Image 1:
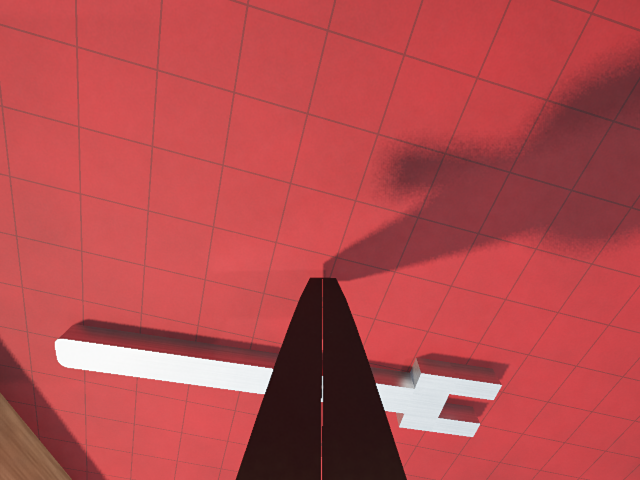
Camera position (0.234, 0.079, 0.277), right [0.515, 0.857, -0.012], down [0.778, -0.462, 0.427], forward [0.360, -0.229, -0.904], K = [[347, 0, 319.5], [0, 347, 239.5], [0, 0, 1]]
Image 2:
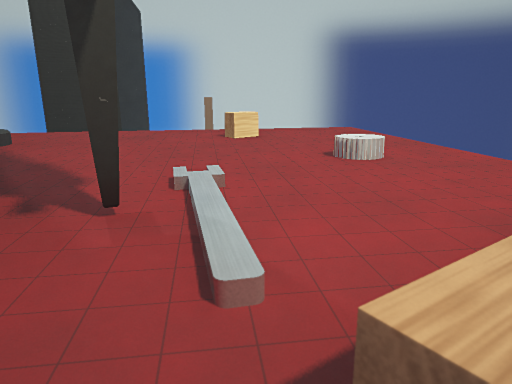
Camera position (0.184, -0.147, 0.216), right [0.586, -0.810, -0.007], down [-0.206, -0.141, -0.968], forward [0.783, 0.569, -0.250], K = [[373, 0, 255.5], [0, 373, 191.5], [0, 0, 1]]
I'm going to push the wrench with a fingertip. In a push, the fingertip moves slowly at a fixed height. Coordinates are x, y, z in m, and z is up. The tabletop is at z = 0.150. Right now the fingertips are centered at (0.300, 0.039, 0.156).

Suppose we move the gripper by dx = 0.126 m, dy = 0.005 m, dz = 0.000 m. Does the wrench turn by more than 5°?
Yes

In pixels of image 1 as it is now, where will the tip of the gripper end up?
(451, 451)

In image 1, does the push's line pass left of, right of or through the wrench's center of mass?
Right of it
